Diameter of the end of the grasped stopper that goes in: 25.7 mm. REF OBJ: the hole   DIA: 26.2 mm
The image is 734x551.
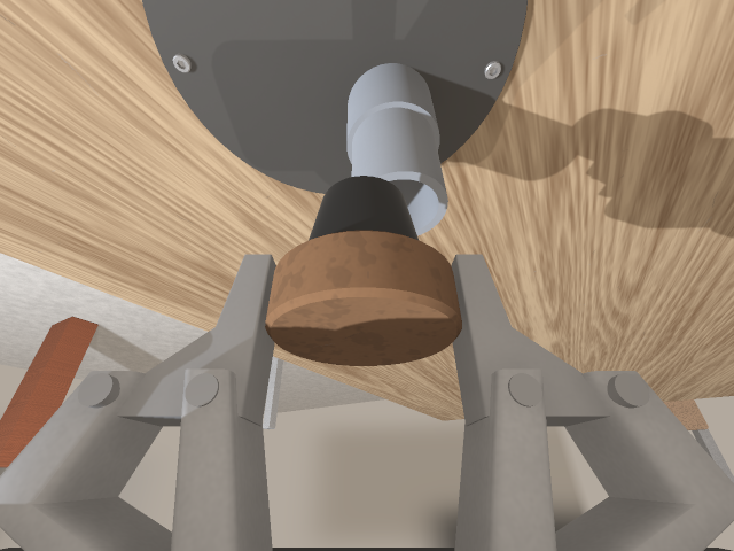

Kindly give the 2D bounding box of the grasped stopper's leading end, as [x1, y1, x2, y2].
[321, 175, 405, 235]

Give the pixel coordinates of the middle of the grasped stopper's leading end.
(363, 209)

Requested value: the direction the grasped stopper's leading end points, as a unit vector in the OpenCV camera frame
[0.00, -0.85, 0.53]

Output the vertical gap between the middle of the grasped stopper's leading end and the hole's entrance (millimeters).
21

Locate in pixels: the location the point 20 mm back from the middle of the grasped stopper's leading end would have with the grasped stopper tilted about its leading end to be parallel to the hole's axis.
(365, 279)

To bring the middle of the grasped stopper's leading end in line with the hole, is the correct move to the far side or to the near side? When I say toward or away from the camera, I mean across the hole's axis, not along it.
Far side

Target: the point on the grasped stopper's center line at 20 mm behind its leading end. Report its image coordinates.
(363, 279)

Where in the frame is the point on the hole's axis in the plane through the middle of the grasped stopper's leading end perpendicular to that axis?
(404, 260)

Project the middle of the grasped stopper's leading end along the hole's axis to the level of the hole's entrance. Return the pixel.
(362, 153)

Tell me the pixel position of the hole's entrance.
(399, 210)
